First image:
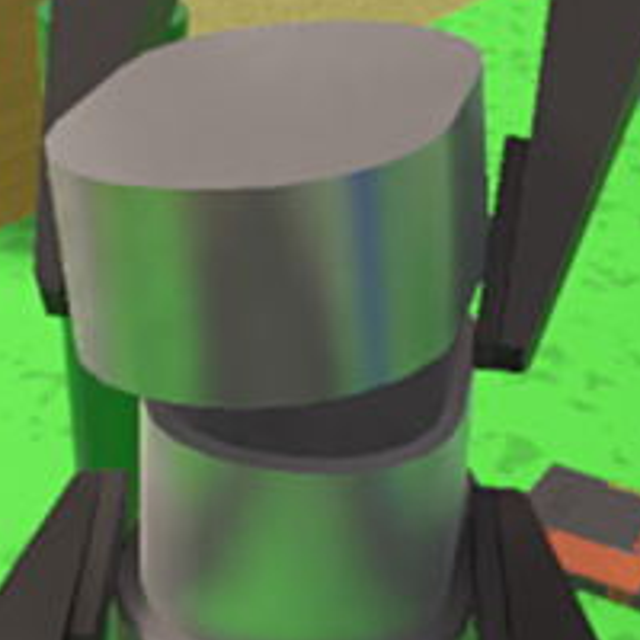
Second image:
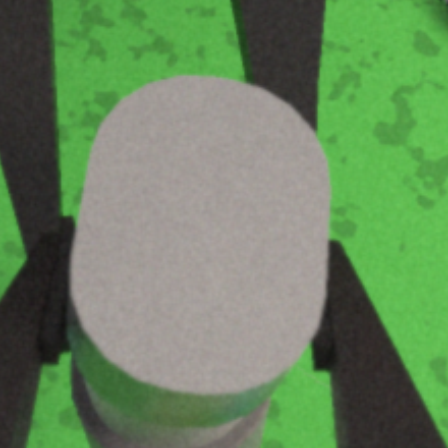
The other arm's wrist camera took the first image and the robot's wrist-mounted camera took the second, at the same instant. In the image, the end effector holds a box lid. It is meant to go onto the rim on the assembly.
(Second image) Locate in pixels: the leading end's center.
[188, 271]
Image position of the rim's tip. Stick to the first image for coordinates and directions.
[318, 357]
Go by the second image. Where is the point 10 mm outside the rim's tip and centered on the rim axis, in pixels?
[170, 261]
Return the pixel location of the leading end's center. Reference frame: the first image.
[293, 288]
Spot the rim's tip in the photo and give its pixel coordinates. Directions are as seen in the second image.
[171, 286]
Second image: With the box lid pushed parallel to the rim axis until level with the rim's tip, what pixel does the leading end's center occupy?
[189, 287]
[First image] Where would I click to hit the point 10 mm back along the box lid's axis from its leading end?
[283, 184]
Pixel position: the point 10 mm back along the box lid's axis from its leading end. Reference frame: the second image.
[197, 246]
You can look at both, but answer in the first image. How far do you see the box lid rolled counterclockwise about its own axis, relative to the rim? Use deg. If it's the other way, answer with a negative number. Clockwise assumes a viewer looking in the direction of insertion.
-4
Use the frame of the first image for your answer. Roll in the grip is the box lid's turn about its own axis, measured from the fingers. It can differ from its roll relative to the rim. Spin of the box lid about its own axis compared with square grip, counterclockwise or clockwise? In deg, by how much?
4 deg clockwise
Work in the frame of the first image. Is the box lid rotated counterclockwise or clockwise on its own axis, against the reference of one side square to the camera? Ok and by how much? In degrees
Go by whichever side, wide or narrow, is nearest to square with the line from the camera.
17 deg clockwise
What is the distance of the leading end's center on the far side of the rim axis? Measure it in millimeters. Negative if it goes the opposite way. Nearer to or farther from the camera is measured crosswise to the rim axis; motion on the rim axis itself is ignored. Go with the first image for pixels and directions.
0
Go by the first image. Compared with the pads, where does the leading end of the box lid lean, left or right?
Right
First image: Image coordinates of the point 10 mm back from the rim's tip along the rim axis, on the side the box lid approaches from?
[323, 257]
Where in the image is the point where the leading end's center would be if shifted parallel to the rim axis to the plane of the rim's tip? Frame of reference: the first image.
[290, 353]
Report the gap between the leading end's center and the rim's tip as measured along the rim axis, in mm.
7
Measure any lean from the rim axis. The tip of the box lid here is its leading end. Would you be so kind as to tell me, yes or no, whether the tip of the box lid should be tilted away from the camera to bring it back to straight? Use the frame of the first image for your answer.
Yes
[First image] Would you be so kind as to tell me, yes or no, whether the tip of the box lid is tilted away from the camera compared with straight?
No
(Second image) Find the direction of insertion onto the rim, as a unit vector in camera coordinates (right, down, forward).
[-0.03, 0.50, 0.87]
